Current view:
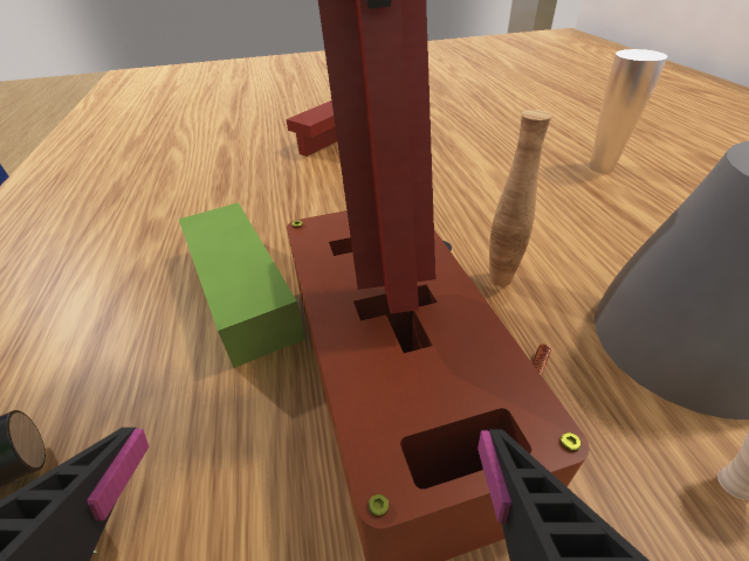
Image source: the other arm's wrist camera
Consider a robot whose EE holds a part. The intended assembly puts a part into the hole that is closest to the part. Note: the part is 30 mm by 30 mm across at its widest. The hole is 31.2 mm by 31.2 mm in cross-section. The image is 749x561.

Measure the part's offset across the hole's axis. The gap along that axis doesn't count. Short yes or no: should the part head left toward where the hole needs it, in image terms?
No
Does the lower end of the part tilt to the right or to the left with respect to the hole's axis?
right
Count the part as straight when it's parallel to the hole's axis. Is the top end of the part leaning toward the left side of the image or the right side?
Left side
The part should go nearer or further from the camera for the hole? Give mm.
Nearer, 4.8 mm.
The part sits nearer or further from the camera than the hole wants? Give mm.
Further, 4.8 mm.
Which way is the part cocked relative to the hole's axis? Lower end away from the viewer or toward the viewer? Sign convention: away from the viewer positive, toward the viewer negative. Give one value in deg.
-13
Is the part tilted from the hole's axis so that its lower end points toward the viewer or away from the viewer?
toward
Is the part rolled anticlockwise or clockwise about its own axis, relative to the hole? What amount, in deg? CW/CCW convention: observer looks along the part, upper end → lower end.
clockwise, 11°
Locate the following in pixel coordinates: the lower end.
(398,290)
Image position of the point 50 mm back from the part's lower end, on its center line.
(387,151)
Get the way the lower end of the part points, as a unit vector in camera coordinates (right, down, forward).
[0.10, 0.87, 0.48]
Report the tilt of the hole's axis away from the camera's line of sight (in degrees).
44°
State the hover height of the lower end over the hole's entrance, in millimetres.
10.1 mm
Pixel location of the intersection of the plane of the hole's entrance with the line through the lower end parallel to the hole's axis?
(398,310)
